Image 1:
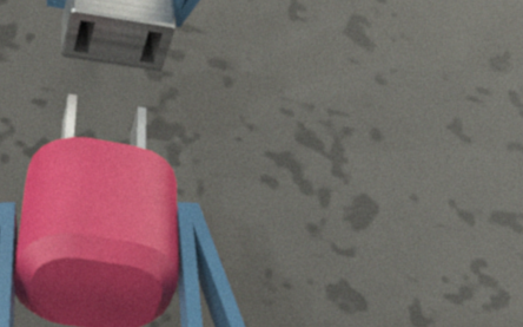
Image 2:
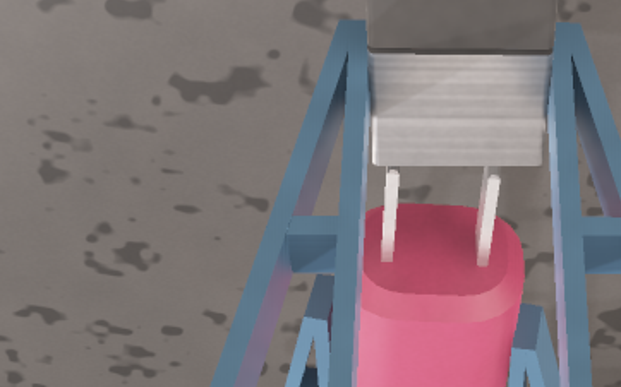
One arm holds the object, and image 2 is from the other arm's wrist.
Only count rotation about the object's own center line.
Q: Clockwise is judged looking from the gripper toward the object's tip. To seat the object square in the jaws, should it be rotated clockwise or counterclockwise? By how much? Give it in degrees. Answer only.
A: counterclockwise, 10°
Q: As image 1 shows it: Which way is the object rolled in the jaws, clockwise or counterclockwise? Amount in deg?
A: clockwise, 10°
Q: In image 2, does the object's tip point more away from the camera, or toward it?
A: toward
